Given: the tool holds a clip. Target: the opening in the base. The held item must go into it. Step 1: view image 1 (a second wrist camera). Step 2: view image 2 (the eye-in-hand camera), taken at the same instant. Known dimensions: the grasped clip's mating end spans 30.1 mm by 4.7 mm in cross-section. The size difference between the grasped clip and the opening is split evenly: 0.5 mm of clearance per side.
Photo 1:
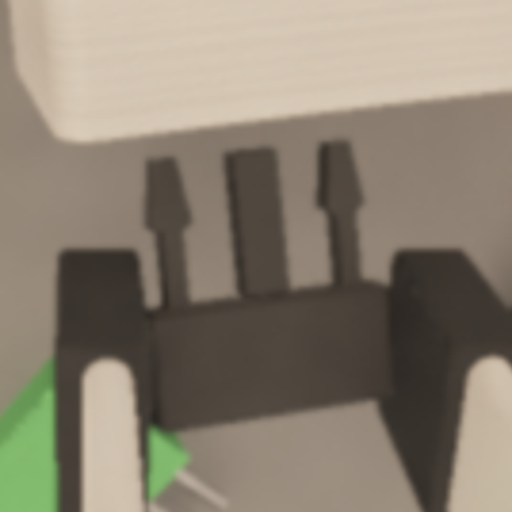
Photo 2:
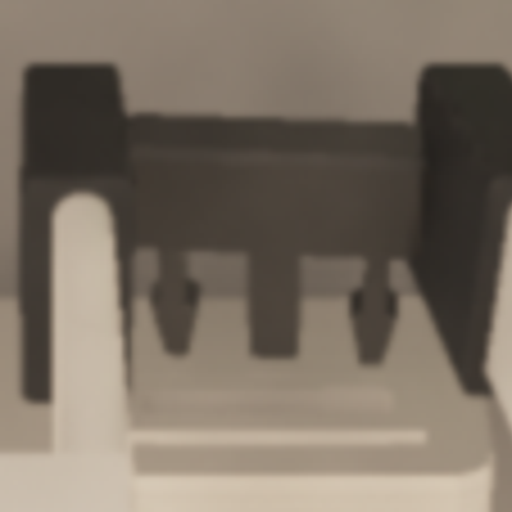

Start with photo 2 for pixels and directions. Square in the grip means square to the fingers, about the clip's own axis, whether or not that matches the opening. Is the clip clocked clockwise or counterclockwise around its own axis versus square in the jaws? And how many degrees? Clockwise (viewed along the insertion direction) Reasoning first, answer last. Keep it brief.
Across its leading end, its midline runs from [166, 341] to [383, 352]
Square in the fingers, that would run from [165, 356] to [382, 337]
So it's rolled about 11° clockwise
Final answer: 11° clockwise
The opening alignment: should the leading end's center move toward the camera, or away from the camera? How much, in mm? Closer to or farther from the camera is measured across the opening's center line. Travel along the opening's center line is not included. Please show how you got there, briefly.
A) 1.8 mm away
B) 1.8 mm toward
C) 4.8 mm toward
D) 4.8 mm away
Photo 2: leading end at [274, 347], opening at [267, 402]
Photo 1: leading end at [249, 148], opening at [258, 100]
Let g be the gap along the axis, d the offset away from photo 2's camera, and s the offset to the right in photo 2
s ≈ 1.0 mm
In photo 2 it looks 6.8 mm out along the axis: 0.84 g + 0.55 d = 6.8
In photo 1 it looks 6.2 mm out along the axis: 0.96 g - 0.26 d + 0.06 s = 6.2
Solving: g = 6.9 mm, d = 1.8 mm
Final answer: B
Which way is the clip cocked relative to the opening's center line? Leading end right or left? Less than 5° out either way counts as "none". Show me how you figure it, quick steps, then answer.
Leading end at [274, 347]
30 mm back along its center line: [273, 169]
If it were straight, that would be at [268, 126]
The difference has a component of 3.4 px right
At about 8.8 px/mm, that's 3.4 / 8.8 = 0.4 mm
Its back end leans asin(0.4 / 30) = 1° that way, so its leading end points left
Final answer: none
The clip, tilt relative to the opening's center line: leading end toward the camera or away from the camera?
away
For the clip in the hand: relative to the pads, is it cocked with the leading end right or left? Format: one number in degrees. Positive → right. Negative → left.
6
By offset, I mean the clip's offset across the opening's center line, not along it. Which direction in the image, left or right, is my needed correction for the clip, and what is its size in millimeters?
Left, 1.0 mm
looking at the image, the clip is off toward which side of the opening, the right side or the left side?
the right side
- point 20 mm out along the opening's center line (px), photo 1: [264, 245]
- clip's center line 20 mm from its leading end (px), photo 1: [264, 300]
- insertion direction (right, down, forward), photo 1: [-0.09, -0.92, -0.39]
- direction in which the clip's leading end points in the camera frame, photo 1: [-0.11, -0.99, -0.10]
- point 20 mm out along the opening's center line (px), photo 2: [263, 262]
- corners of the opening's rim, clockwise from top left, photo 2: [146, 389], [391, 388], [392, 413], [142, 413]
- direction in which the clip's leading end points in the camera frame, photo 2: [0.11, 0.77, 0.63]
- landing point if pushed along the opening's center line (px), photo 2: [275, 393]
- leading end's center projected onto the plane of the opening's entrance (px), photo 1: [246, 97]
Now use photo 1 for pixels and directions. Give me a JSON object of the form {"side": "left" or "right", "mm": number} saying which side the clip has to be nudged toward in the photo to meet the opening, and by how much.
{"side": "right", "mm": 1.4}
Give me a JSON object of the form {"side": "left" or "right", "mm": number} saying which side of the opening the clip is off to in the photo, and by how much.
{"side": "left", "mm": 1.4}
